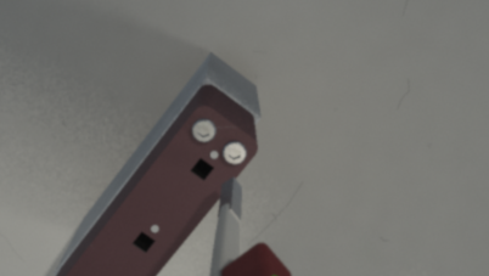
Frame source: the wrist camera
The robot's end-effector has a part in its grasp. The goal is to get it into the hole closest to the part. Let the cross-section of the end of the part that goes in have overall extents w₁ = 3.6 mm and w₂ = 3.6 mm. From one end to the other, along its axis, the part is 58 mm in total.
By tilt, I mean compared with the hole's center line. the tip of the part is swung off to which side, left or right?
right
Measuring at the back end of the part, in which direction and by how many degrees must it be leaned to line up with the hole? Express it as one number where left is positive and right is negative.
-2°
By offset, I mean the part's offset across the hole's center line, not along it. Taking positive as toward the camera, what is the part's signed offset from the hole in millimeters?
-0.8 mm
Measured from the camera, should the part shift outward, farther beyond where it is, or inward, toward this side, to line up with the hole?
Inward
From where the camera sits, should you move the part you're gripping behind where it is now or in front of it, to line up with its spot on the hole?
In front
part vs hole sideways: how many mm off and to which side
7.6 mm, right
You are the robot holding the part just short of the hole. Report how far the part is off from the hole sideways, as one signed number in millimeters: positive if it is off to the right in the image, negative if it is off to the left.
+7.6 mm
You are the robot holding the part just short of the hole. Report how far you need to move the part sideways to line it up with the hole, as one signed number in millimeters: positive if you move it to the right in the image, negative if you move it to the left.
-7.6 mm
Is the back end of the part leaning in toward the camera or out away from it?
away
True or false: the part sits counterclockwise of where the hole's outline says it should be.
False.
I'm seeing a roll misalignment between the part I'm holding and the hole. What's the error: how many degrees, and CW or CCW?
17° CW
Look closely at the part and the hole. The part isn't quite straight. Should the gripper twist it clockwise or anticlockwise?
anticlockwise
